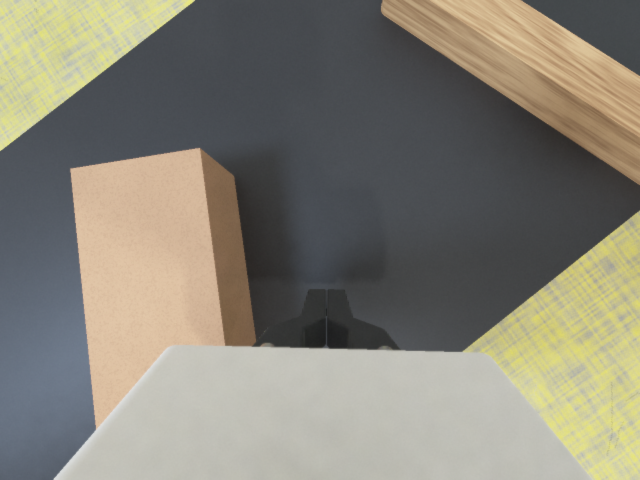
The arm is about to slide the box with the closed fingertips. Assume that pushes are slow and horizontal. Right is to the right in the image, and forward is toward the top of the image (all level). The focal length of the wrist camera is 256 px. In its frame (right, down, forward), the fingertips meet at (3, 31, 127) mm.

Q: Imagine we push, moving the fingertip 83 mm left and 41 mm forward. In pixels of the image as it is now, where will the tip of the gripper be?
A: (165, 219)

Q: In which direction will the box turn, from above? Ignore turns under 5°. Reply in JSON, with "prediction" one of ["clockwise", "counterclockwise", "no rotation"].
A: {"prediction": "counterclockwise"}
